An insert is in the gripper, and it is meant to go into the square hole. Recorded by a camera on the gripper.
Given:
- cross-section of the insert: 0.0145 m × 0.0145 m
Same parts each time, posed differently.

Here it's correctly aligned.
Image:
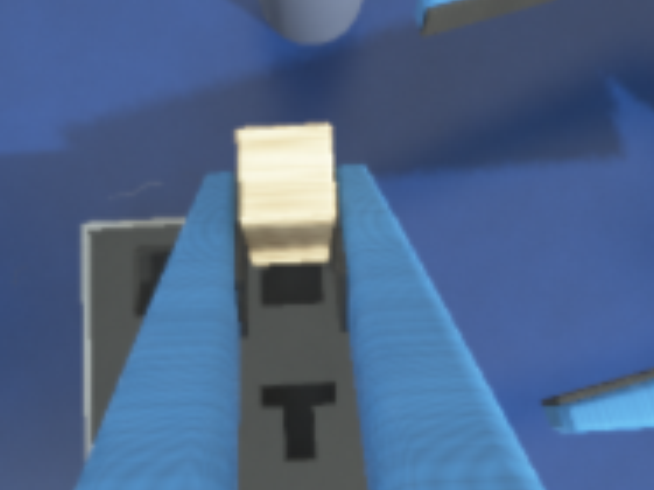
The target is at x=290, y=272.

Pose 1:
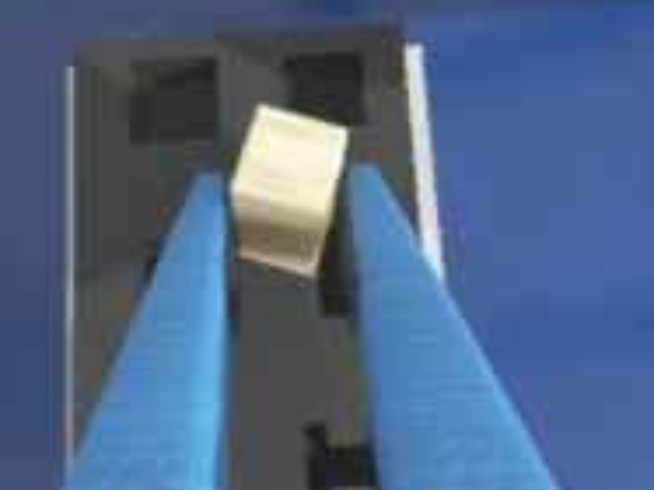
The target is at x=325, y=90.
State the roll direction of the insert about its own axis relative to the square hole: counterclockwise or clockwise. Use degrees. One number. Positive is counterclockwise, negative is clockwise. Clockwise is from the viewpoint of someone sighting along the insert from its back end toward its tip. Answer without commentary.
-20
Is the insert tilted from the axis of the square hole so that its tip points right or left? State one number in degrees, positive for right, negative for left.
-1
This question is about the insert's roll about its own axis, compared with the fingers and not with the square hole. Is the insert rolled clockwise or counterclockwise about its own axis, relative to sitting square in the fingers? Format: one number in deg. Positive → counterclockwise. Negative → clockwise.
-20
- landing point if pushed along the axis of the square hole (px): x=286, y=234

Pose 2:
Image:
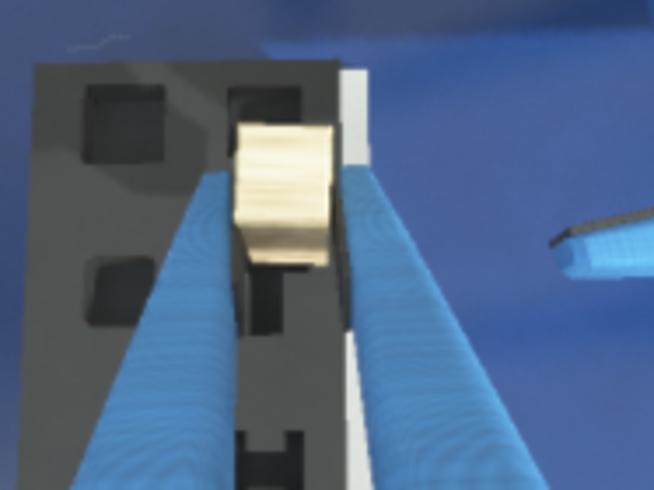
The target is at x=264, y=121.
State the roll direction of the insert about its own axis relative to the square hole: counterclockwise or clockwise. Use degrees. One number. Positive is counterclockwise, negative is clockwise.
-3
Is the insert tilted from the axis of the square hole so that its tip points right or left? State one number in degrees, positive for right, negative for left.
+1
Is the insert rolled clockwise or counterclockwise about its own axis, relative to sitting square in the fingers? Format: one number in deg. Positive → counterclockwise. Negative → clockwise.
-6
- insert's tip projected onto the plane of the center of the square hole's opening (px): x=291, y=244

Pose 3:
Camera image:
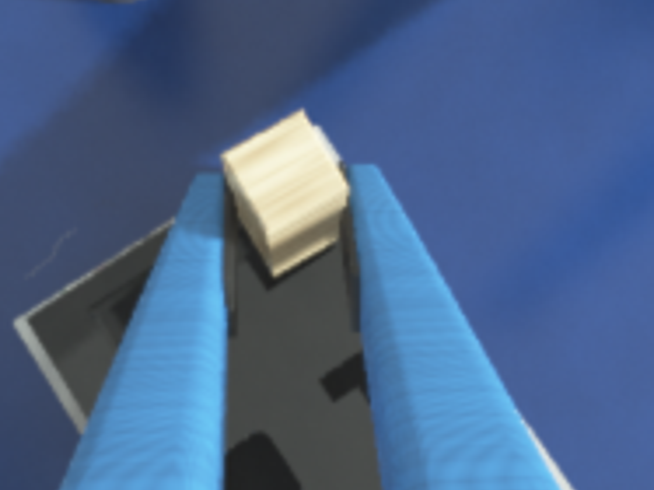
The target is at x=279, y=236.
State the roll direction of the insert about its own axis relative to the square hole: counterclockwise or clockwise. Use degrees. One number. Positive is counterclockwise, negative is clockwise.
-3
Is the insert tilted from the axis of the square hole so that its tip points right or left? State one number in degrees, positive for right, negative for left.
0
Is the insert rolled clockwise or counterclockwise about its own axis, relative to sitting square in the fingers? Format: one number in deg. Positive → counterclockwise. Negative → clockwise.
+27
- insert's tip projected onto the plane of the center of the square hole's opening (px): x=287, y=233
